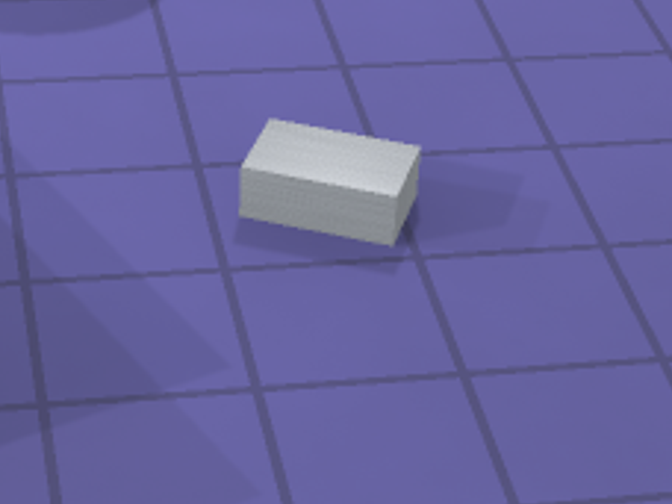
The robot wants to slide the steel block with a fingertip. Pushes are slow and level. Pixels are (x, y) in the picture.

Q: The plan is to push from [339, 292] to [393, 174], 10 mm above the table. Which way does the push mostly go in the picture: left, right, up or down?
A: up

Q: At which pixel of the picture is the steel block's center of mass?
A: [330, 181]

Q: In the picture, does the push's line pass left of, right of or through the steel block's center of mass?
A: Right of it

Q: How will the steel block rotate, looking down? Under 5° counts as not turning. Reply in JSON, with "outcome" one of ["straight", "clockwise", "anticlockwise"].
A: {"outcome": "anticlockwise"}
